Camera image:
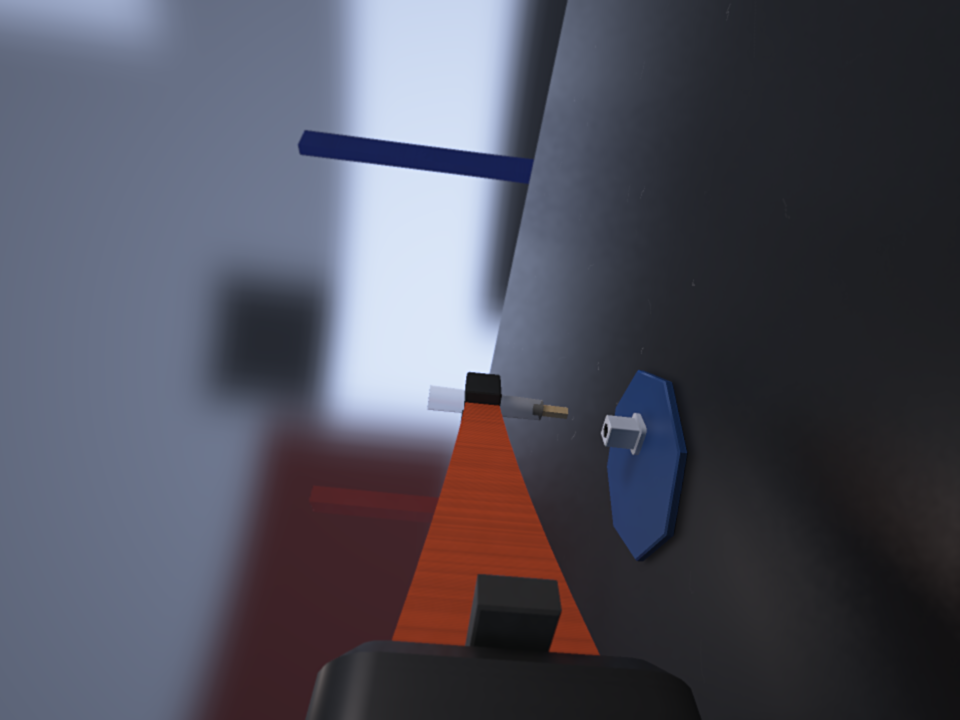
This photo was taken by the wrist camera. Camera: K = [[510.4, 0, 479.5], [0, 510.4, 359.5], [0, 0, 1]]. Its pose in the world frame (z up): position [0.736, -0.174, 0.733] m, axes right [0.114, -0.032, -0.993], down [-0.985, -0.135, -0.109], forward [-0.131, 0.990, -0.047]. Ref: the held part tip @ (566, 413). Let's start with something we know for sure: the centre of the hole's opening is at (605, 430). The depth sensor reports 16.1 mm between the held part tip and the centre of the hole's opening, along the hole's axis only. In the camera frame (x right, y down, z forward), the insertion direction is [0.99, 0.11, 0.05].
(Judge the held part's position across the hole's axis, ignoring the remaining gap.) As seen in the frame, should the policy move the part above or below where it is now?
Below
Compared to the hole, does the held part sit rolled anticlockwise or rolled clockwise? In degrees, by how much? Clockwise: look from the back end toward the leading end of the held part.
Unclear from this view: probably between 20° clockwise and 17° anticlockwise. I'd look again from closer, or from another side.
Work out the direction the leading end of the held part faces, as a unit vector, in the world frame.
[-0.02, 0.03, -1.00]
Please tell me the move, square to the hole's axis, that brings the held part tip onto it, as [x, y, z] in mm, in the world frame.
[-5.0, -2.2, 0.0]
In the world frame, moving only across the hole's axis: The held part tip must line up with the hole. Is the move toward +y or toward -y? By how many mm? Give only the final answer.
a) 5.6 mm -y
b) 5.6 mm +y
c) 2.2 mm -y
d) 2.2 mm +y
c
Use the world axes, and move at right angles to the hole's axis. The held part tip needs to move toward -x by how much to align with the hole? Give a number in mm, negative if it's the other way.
5.0
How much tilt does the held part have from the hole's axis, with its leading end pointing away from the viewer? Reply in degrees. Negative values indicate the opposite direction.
2
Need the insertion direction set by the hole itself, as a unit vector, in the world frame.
[0.00, 0.00, -1.00]
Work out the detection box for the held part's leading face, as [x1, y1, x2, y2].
[565, 407, 568, 418]
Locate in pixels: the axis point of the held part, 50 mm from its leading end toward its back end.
(443, 399)
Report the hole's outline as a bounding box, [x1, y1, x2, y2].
[603, 424, 607, 437]
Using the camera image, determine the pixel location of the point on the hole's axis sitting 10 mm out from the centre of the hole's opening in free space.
(581, 428)
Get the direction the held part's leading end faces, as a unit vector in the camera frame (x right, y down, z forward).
[0.99, 0.12, 0.08]
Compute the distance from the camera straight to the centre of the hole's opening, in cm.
21.4 cm
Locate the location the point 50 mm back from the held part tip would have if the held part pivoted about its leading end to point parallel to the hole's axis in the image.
(443, 400)
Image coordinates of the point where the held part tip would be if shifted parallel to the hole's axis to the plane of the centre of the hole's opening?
(605, 417)
